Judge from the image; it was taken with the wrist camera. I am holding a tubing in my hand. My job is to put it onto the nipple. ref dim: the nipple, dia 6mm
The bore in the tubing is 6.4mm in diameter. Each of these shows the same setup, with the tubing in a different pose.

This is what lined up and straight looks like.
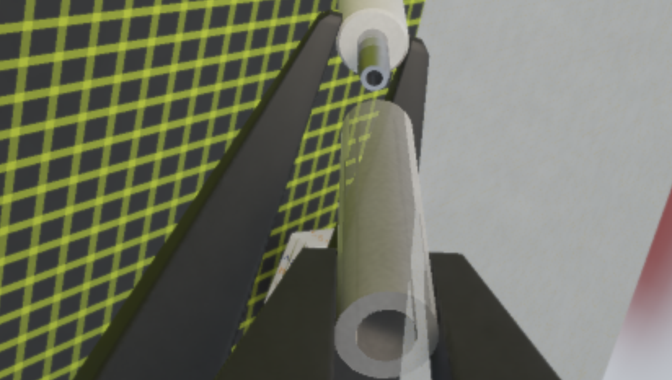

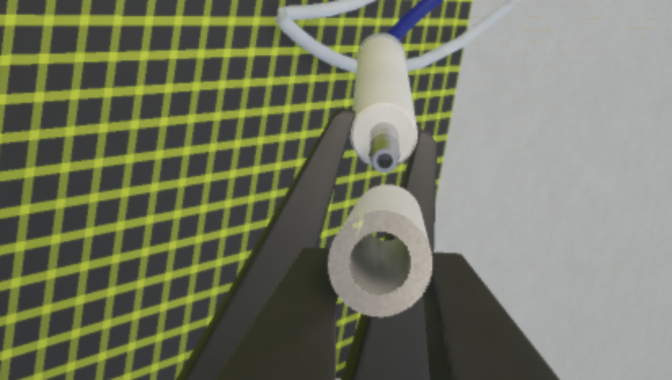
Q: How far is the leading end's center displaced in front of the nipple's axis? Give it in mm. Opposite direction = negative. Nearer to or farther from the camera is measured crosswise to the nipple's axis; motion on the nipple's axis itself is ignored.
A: 0.0
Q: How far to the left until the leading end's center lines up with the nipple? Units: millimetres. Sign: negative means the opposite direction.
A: 0.0
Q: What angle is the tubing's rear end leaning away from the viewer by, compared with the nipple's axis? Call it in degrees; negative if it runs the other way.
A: -16
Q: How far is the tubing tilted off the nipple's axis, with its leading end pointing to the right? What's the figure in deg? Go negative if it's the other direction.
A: 1
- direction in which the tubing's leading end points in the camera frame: [-0.04, 0.12, 0.99]

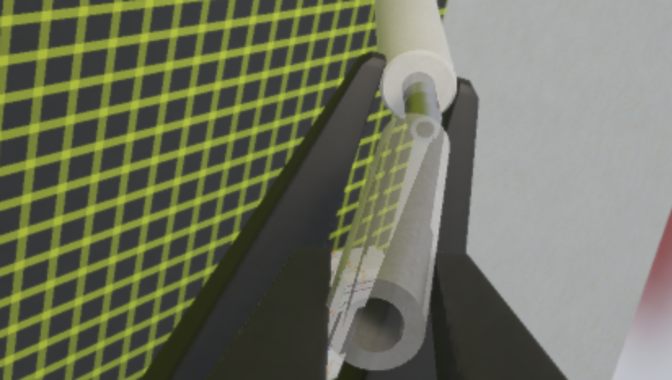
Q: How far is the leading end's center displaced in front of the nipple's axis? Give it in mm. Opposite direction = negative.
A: 1.0
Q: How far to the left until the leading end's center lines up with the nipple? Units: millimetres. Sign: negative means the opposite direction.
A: -2.0
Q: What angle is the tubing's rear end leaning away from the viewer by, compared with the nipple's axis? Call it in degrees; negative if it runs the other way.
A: -5
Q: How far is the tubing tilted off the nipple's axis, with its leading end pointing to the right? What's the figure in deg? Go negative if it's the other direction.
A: 8
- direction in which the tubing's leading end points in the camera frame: [0.06, -0.26, 0.96]

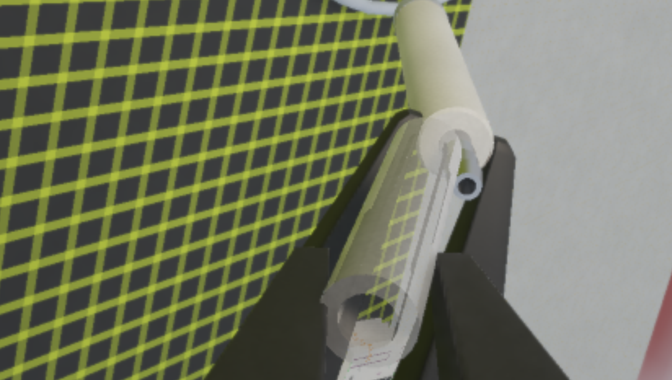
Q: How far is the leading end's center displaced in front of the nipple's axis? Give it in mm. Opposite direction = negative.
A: 8.9
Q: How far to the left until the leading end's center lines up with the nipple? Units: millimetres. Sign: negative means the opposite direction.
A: -4.7
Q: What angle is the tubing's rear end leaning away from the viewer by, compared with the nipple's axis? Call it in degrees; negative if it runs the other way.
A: -4
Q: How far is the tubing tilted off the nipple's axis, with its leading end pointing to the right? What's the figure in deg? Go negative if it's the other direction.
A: 11
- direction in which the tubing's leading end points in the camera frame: [0.12, -0.24, 0.96]

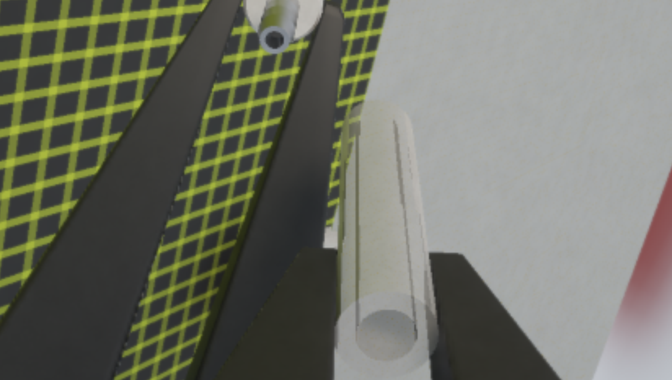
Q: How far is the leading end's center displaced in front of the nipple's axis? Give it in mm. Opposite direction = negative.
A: -9.0
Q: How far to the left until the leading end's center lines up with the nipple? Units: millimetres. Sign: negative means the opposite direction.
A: 16.9
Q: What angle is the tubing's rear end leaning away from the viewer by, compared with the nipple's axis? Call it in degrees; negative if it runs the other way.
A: 0
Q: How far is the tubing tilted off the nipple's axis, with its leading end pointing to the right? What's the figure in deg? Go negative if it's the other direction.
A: 0
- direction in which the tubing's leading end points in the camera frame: [-0.08, -0.33, 0.94]

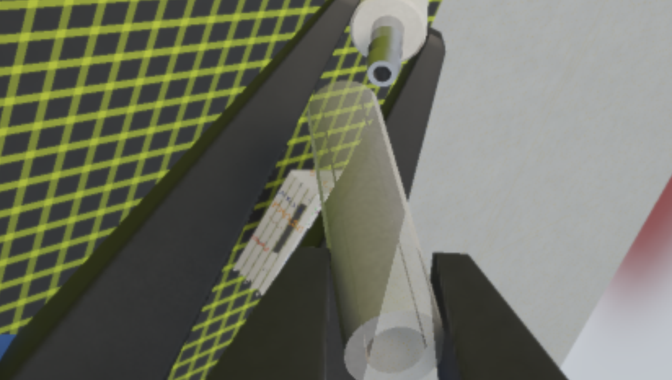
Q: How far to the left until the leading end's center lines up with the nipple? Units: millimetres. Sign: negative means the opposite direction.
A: -5.0
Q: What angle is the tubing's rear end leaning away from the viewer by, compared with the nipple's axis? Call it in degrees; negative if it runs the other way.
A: 1
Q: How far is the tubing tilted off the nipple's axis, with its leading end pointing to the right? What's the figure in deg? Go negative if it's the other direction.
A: -13
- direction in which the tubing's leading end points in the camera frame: [-0.21, -0.44, 0.88]

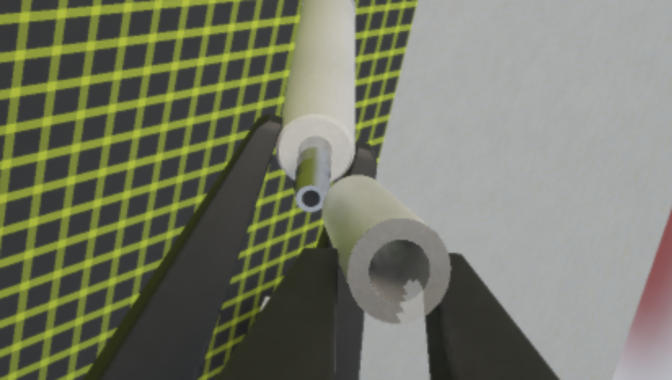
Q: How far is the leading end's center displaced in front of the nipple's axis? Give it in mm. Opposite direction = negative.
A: 0.8
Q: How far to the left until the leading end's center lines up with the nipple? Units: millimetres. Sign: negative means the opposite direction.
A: 7.2
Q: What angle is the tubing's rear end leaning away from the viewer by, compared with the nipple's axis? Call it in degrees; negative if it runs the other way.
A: -22
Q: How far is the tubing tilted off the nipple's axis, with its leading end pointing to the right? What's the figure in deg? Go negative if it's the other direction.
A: -4
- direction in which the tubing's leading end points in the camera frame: [-0.18, 0.07, 0.98]

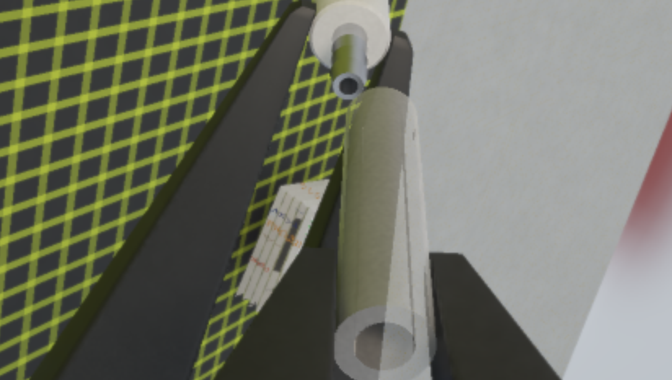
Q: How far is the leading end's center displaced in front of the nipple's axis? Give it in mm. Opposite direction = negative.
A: -3.1
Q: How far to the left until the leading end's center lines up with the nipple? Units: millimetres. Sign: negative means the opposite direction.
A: 5.0
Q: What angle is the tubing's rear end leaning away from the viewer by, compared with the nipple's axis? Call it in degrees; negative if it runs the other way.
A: -1
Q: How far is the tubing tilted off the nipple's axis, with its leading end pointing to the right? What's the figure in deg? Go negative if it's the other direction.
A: 1
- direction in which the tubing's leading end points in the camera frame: [-0.06, -0.40, 0.91]
